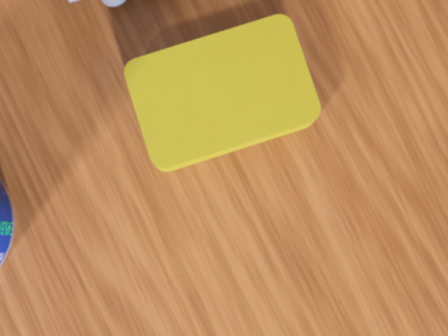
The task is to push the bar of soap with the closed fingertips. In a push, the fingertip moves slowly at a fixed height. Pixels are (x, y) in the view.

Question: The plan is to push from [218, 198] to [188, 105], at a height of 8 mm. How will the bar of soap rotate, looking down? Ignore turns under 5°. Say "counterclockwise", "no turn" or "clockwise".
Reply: clockwise
